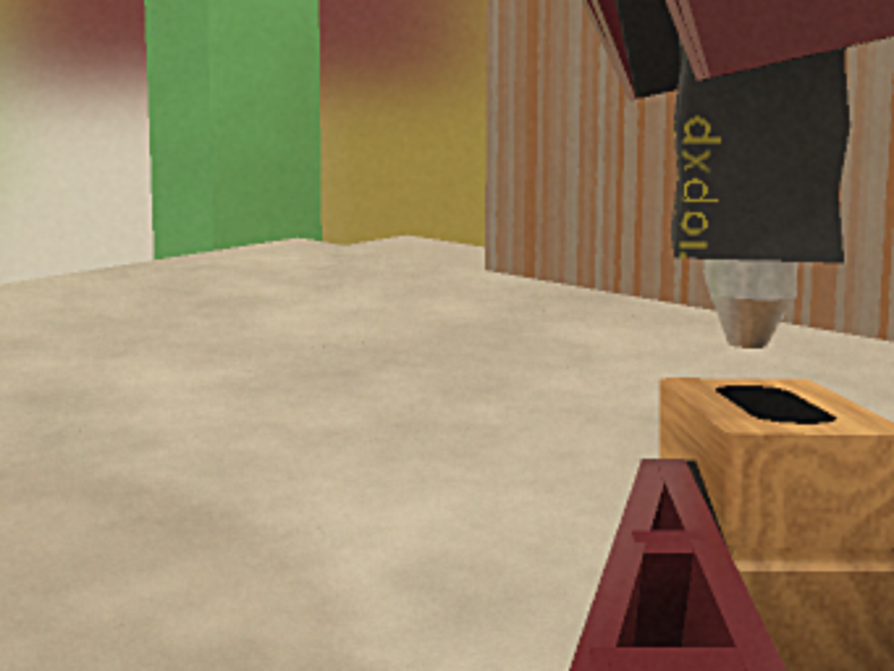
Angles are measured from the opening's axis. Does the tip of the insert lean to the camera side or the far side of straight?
It leans to the far side, by 3°.
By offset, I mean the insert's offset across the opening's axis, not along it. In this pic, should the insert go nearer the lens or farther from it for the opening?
Farther
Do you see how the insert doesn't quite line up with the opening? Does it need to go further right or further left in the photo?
It needs to go further right.
